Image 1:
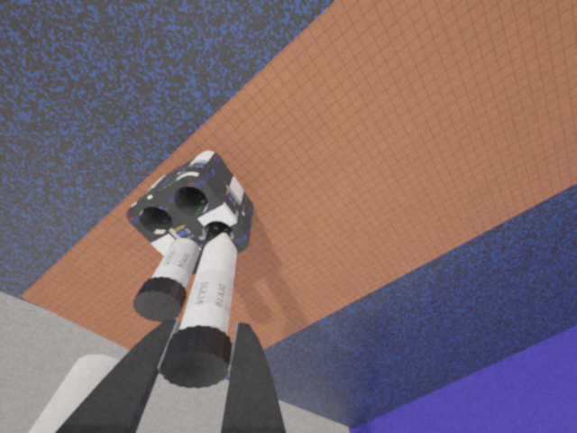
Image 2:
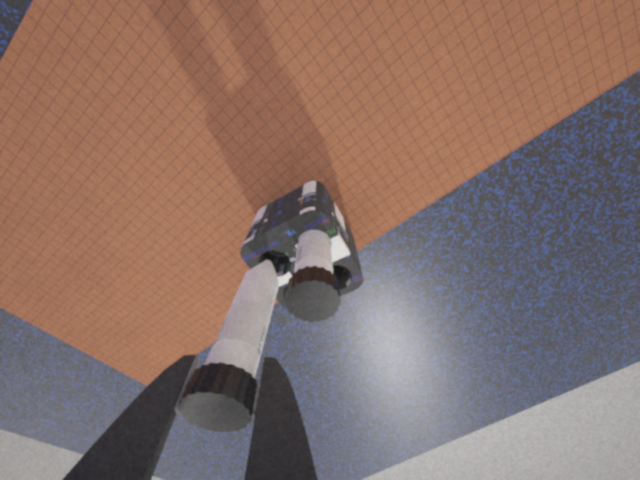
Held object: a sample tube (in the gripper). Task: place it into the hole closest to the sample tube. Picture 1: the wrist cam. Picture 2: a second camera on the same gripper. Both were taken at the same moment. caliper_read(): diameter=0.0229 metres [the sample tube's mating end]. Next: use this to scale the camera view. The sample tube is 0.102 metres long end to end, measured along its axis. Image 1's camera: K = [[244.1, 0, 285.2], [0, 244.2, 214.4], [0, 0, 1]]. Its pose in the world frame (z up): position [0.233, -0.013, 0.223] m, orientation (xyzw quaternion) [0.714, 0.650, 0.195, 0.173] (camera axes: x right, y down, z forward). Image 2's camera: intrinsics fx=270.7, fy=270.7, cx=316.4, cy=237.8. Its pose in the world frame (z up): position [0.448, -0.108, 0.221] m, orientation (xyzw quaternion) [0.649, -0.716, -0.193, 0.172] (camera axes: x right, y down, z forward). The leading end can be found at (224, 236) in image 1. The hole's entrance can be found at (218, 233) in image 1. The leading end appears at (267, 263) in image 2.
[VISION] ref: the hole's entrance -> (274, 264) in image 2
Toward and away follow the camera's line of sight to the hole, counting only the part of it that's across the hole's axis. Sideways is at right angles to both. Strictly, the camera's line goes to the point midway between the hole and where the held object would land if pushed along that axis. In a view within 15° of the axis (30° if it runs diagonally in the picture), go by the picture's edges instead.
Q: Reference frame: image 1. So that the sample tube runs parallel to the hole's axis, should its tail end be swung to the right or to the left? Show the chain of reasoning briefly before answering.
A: Leading end at (224, 236)
50 mm back along its center line: (214, 282)
If it were straight, that would be at (210, 283)
The difference has a component of 3.4 px to the right
At about 1.67 px/mm, that's 3.4 / 1.67 = 2.0 mm
Its tail end leans asin(2.0 / 50) = 2° that way, so its leading end points to the left
Final answer: left
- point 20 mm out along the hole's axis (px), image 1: (212, 249)
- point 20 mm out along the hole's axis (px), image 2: (270, 281)
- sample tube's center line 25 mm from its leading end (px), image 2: (259, 286)
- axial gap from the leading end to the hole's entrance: 1.4 mm
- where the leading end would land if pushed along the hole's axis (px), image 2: (268, 262)
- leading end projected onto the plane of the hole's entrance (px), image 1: (224, 235)
